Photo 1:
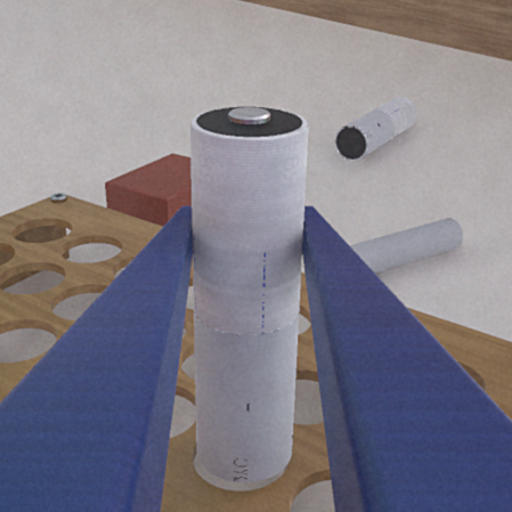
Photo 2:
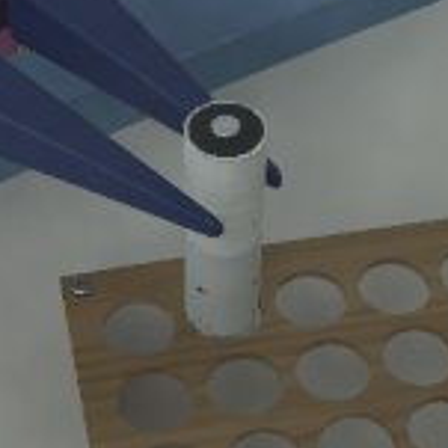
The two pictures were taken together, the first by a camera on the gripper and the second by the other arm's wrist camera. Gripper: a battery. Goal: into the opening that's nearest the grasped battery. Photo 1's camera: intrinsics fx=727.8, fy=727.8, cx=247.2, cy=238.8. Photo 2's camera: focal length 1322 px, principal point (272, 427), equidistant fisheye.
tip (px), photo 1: (244, 449)
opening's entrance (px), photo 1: (240, 454)
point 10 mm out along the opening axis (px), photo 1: (240, 413)
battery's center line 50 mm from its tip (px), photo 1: (248, 209)
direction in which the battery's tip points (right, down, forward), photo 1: [-0.01, 0.91, 0.42]
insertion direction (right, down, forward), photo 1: [0.00, 0.90, 0.44]
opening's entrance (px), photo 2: (225, 312)
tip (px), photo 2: (221, 307)
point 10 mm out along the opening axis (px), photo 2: (226, 287)
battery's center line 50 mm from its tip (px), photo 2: (224, 175)
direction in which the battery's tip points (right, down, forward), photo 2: [-0.04, 0.52, 0.85]
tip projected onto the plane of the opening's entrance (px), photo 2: (221, 312)
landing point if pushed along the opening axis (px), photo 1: (244, 457)
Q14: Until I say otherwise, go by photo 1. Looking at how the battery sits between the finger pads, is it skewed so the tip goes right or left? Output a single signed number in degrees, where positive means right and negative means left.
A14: -1
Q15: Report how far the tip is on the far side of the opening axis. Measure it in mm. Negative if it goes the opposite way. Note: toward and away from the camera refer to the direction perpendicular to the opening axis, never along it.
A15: -0.8
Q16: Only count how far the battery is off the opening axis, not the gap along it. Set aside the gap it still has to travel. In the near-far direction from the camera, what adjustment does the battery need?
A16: Move it farther from the camera.
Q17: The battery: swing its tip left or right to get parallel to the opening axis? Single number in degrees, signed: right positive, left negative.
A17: 1
